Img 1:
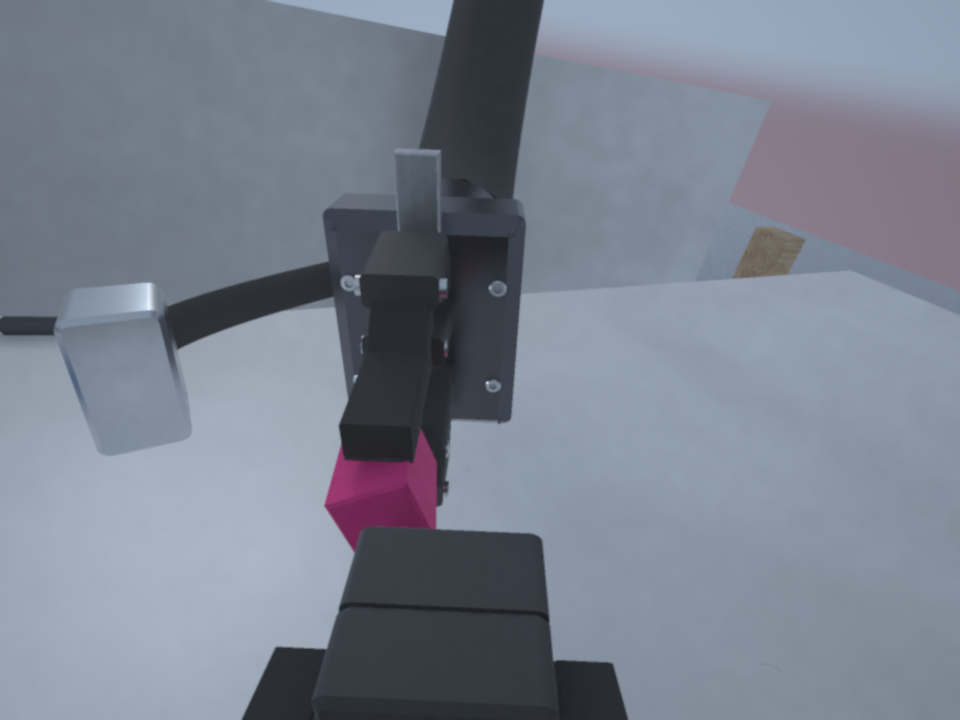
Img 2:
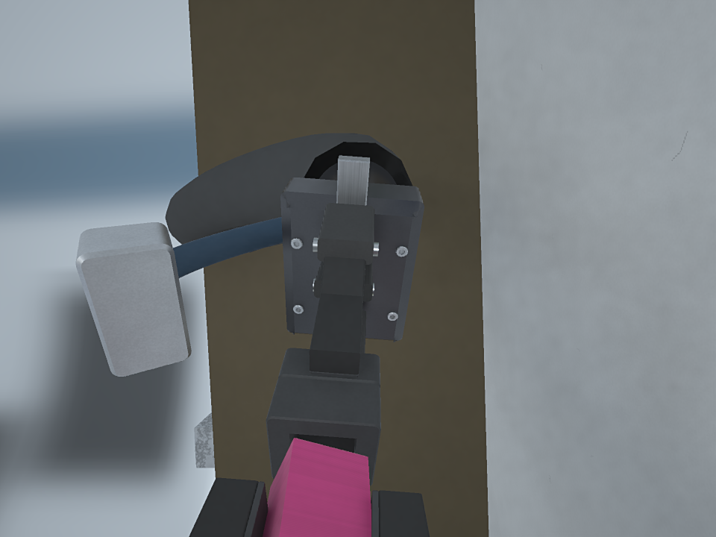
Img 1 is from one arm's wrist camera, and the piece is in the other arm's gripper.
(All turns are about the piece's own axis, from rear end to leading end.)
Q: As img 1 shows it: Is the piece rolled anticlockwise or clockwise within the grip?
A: anticlockwise
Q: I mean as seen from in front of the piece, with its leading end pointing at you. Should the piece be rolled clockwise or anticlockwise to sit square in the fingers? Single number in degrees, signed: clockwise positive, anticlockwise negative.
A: 18.7
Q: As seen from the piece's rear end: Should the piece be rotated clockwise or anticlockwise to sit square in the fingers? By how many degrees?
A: 18.7 deg anticlockwise
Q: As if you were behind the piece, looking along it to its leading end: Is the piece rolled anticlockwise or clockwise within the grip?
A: clockwise
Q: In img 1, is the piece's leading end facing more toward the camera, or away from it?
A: toward
